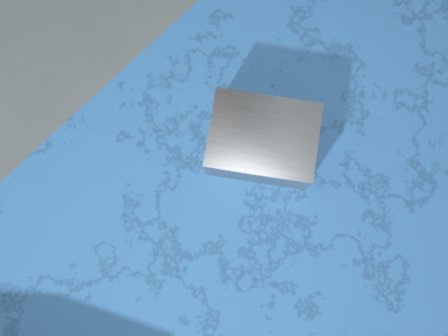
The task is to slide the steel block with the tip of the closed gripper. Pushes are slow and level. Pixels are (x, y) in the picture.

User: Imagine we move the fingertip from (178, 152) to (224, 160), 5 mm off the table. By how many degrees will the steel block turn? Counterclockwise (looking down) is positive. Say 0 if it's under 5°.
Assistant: 17
